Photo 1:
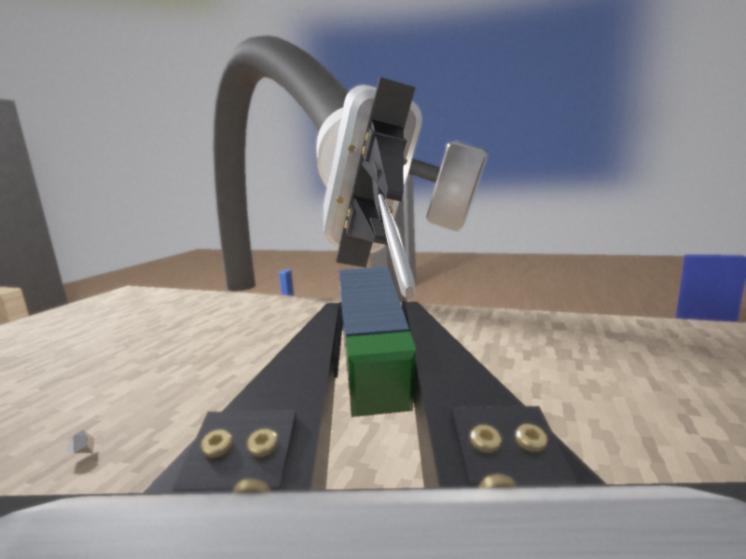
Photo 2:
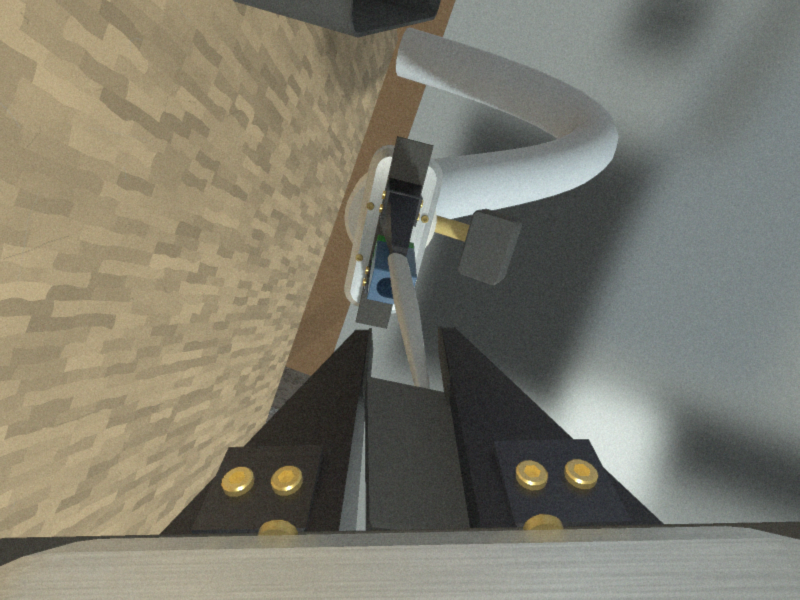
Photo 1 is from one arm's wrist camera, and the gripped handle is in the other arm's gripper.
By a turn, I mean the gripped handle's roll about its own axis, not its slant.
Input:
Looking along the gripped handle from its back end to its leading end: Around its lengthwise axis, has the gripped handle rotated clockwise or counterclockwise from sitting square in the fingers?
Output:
clockwise
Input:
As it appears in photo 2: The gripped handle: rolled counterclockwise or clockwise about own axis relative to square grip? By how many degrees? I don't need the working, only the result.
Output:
clockwise, 19°
